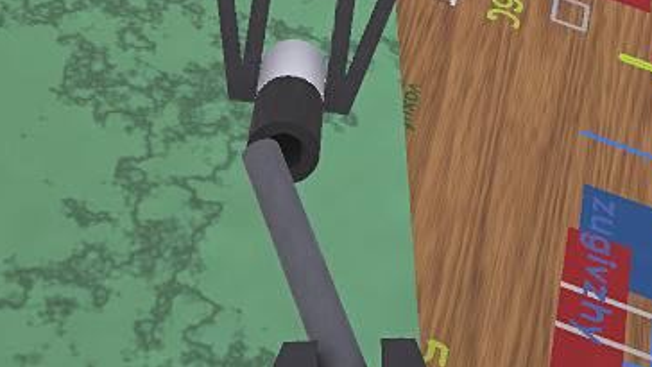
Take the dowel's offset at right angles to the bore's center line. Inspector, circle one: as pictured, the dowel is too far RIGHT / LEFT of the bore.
Left
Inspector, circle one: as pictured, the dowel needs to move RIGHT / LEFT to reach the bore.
Right
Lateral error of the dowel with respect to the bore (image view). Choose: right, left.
Left
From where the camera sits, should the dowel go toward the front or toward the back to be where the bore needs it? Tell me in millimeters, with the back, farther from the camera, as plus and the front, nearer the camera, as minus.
+1.6 mm
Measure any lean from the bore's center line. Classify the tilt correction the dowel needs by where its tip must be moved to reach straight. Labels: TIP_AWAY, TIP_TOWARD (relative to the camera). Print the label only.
TIP_AWAY
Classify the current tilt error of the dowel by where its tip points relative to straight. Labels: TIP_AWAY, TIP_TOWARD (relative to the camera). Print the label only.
TIP_TOWARD
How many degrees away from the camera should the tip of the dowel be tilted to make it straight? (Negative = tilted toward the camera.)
20°
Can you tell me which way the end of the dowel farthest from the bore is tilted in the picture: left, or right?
Right
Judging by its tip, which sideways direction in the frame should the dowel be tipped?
Right
